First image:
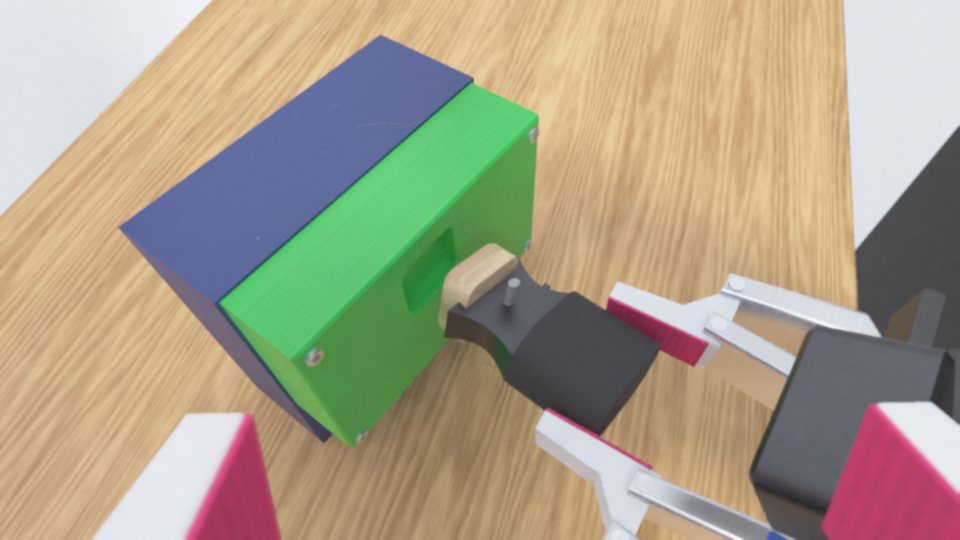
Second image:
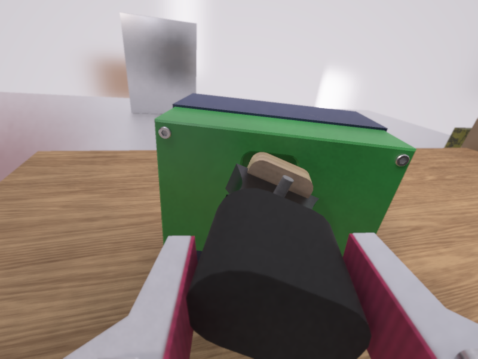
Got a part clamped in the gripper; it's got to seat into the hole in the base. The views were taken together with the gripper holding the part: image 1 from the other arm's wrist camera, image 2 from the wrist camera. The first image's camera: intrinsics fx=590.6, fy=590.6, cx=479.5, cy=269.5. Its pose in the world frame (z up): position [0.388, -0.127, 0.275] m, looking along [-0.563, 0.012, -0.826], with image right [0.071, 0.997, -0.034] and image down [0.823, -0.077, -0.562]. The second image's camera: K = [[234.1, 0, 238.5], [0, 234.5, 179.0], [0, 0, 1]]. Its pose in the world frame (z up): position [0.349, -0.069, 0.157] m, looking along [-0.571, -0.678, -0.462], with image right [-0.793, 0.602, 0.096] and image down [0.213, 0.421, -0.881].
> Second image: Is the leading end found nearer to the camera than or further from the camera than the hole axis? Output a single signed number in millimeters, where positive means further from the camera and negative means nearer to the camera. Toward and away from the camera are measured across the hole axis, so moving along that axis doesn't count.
-5

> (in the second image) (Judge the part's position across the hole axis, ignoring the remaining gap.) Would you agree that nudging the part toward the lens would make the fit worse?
Yes

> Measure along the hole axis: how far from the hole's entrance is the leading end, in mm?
15 mm

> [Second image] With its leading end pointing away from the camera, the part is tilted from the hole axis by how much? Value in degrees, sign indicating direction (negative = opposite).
1

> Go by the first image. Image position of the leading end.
[465, 283]

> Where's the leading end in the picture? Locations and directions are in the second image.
[271, 185]

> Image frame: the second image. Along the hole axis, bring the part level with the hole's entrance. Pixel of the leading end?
[269, 171]

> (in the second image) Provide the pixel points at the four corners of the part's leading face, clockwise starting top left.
[257, 149], [311, 172], [283, 216], [234, 196]

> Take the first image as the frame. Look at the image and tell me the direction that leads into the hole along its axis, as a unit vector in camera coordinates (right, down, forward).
[-0.80, -0.48, 0.36]

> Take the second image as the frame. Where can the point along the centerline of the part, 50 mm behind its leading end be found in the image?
[273, 276]

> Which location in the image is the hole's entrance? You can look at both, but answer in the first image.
[432, 272]

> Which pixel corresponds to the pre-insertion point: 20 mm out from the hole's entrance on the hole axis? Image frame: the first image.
[478, 300]

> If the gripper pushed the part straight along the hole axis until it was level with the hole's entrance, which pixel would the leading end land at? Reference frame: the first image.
[432, 263]

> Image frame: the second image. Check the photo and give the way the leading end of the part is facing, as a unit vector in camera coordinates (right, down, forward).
[0.11, -0.44, 0.89]

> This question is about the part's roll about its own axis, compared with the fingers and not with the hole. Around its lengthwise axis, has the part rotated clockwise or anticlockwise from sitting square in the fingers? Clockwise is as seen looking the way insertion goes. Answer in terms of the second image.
clockwise

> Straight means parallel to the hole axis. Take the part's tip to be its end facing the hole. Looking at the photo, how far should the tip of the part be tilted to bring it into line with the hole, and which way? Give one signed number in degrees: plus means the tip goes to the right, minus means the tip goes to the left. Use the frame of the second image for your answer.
-2°

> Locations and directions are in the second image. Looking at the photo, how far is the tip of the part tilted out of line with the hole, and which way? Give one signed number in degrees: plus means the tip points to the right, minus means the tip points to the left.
2°

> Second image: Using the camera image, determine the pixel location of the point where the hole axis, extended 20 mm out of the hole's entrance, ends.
[268, 200]

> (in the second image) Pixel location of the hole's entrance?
[267, 179]

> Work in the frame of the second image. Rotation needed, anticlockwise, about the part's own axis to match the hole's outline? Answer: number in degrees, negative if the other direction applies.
17
